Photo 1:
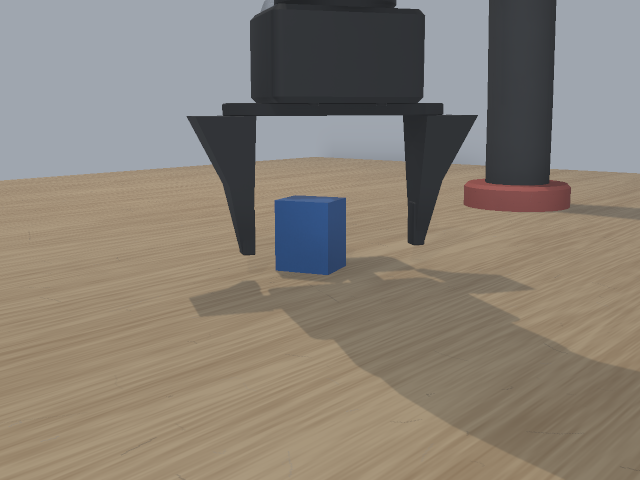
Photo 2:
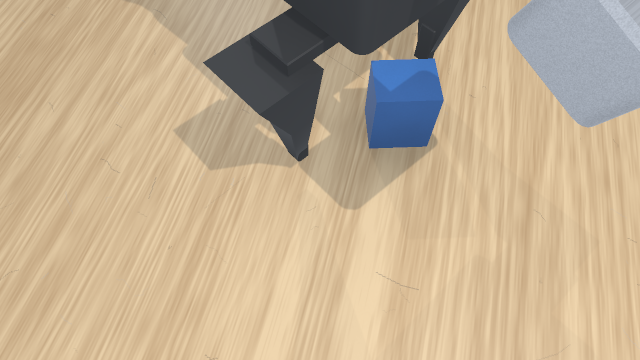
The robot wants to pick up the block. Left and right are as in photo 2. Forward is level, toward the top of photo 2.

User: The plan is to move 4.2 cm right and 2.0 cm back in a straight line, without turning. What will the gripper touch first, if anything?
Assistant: Nothing
